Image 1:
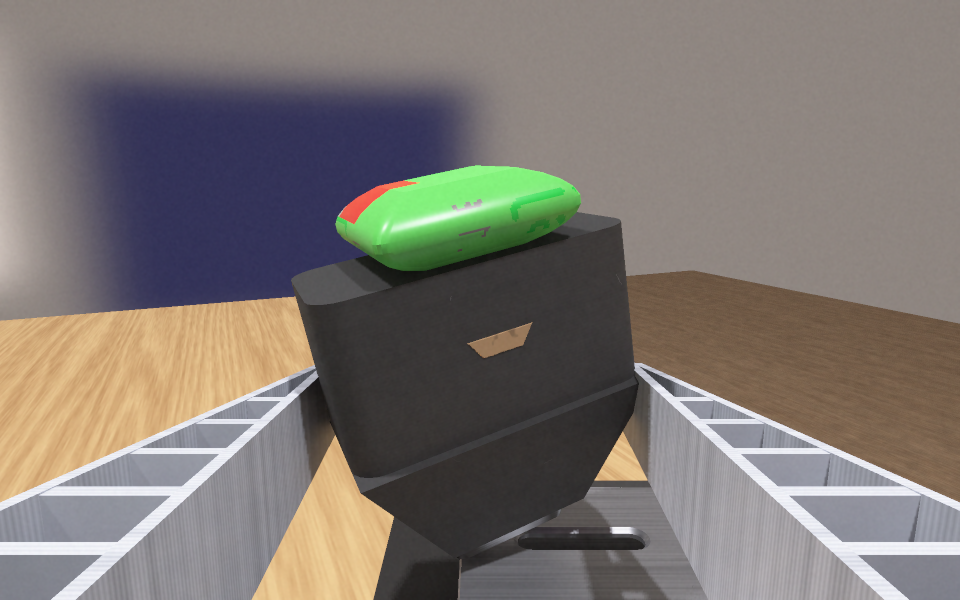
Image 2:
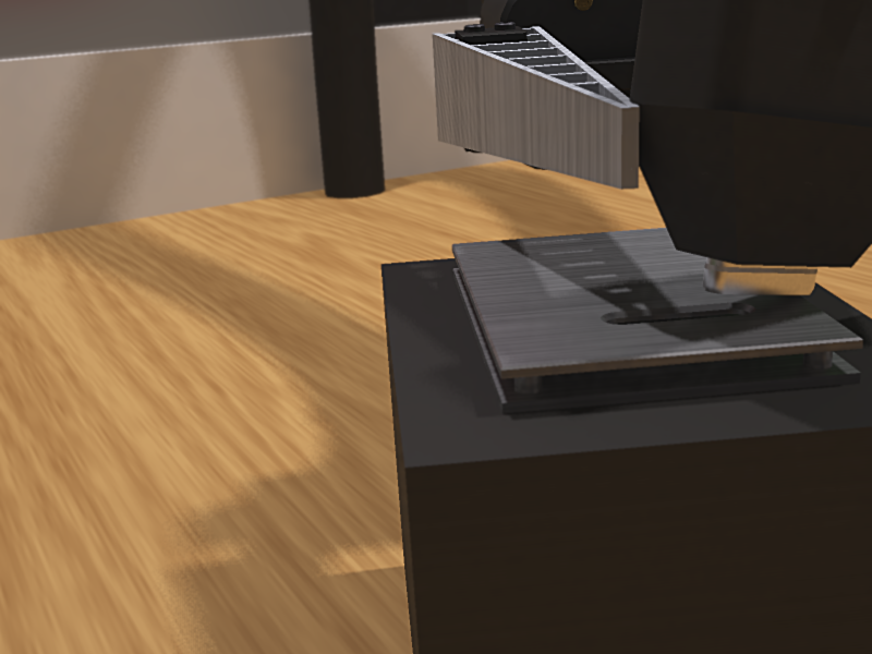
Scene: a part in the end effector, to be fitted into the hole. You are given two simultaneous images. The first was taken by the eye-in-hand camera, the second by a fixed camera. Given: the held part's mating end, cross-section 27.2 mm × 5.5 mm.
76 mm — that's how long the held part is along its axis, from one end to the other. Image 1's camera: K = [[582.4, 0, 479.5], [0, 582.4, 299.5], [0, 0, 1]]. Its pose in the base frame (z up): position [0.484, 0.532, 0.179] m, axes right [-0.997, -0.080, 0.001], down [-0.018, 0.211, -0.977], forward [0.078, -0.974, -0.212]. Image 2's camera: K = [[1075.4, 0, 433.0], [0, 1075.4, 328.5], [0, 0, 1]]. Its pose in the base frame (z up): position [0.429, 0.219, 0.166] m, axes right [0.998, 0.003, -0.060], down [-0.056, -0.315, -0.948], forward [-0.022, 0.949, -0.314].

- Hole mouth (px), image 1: (581, 538)
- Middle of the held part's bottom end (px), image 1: (508, 529)
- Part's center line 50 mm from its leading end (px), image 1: (468, 315)
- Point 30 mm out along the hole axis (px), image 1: (586, 409)
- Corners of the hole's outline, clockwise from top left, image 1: (518, 529), (640, 529), (648, 547), (519, 546)
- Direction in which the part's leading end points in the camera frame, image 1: [0.17, 0.94, 0.31]
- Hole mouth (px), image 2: (678, 313)
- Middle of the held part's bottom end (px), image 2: (758, 292)
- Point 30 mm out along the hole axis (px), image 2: (679, 157)
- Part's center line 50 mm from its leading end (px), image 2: (802, 25)
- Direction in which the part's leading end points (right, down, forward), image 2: [-0.10, 0.97, 0.20]
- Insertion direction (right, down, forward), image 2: [0.06, 0.95, 0.31]
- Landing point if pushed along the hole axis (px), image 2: (757, 305)
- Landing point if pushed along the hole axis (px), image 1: (508, 540)
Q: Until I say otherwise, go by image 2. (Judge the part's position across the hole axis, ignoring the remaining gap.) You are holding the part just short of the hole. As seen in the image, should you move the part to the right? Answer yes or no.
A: No
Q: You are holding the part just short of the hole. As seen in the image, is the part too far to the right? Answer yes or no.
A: Yes
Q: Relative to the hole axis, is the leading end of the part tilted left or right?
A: Left
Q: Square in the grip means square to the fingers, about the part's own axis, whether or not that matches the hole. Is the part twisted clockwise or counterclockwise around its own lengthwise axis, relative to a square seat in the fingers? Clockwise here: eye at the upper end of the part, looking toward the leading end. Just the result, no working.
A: Counterclockwise
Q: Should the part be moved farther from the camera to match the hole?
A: No
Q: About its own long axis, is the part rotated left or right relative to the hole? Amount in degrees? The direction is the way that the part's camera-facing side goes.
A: Right, 24°
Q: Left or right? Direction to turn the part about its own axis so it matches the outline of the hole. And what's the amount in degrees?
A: Left, 24°
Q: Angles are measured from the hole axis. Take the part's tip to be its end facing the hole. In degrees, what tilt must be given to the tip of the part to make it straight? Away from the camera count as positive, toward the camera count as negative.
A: +9°
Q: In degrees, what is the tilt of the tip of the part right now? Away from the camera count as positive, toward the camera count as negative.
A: -9°
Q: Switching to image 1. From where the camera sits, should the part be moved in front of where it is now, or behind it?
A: behind
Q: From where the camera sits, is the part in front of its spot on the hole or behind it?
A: in front
